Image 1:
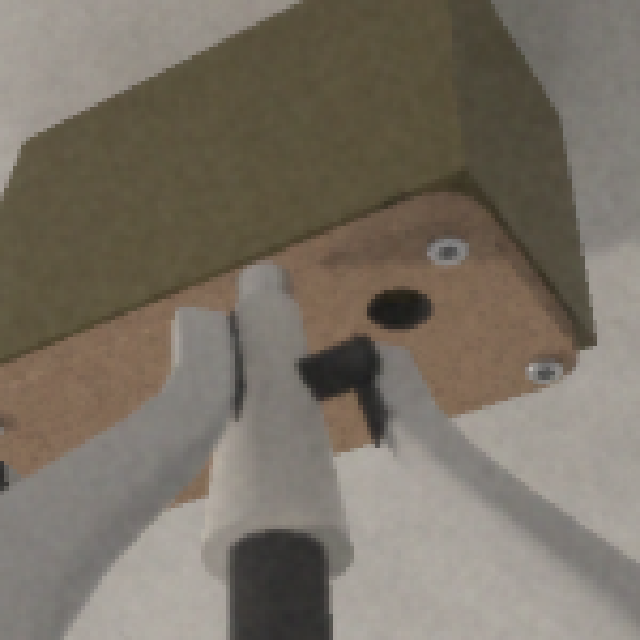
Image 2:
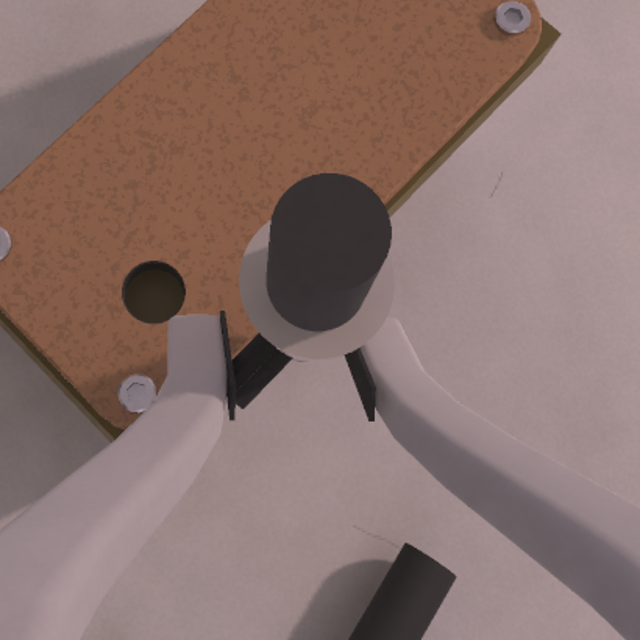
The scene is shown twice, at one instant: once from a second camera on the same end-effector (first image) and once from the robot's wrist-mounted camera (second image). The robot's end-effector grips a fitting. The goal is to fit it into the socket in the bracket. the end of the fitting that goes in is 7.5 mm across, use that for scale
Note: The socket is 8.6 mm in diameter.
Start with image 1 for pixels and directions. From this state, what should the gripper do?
Swing the fitting's back end 2° to the left, pivoting on its tip. Shift the fitting 18 mm to the right and 12 mm away from the viewer. Then slide it straight in.
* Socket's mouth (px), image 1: (399, 309)
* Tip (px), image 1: (265, 281)
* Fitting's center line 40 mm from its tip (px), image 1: (277, 566)
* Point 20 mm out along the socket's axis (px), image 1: (410, 434)
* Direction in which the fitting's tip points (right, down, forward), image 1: [0.02, -0.67, 0.74]
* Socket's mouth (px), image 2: (153, 292)
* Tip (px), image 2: (301, 334)
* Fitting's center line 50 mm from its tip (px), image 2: (322, 259)
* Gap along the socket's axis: 5 mm
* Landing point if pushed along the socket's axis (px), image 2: (298, 340)
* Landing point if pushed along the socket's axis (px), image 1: (265, 254)
